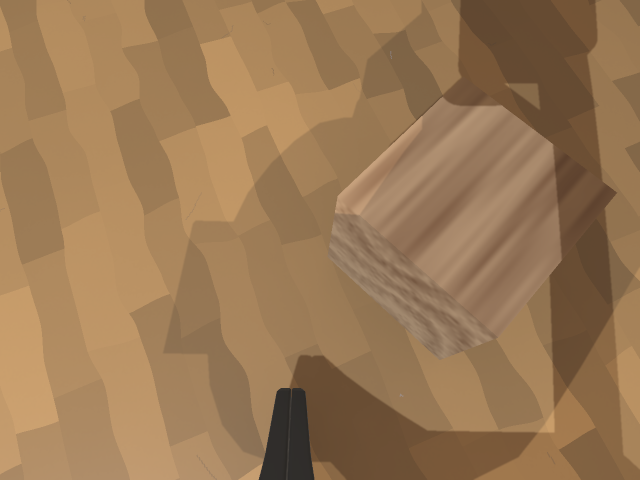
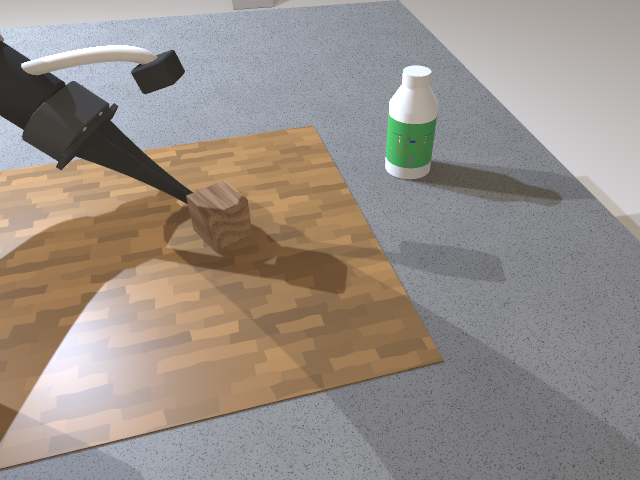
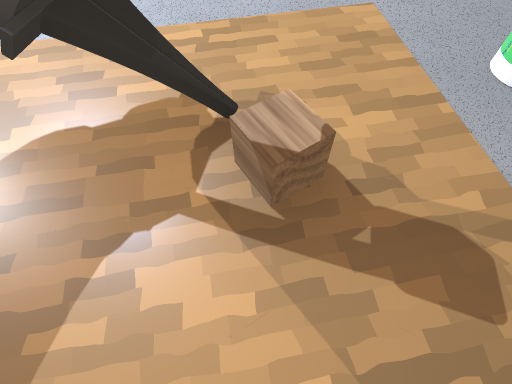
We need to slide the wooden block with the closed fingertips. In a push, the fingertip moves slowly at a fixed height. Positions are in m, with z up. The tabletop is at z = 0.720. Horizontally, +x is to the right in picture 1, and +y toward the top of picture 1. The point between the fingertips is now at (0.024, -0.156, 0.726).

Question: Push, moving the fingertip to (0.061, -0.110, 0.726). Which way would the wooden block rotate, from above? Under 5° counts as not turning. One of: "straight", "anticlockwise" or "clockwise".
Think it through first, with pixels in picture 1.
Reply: The push goes from (291, 401) to (418, 235).
In picture 1, it goes mostly up.
The center of mass is at (450, 229). Projected to the push's height, it's at (435, 248).
The push's line passes left of the center of mass.
Pushing up, left of the center of mass, turns it clockwise.
Answer: clockwise

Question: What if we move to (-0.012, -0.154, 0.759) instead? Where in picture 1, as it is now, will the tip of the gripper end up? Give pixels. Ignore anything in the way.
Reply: (104, 382)
